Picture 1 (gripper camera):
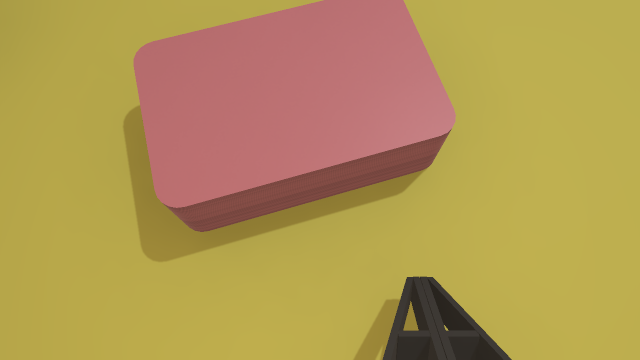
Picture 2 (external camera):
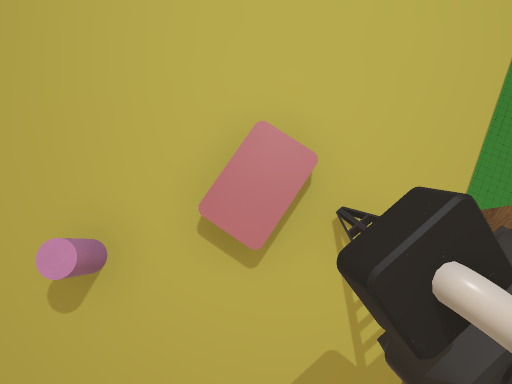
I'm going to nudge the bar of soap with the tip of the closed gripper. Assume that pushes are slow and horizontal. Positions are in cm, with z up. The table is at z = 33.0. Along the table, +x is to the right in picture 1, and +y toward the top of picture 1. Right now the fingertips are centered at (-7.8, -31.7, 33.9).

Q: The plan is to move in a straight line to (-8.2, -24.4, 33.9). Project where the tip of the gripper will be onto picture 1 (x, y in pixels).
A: (390, 68)

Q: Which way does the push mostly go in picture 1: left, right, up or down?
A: up

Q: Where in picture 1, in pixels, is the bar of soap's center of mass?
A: (292, 108)

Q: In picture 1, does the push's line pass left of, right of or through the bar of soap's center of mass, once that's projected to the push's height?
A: Right of it

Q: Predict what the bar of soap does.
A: It slides, and turns counterclockwise by about 35° (seen from above).
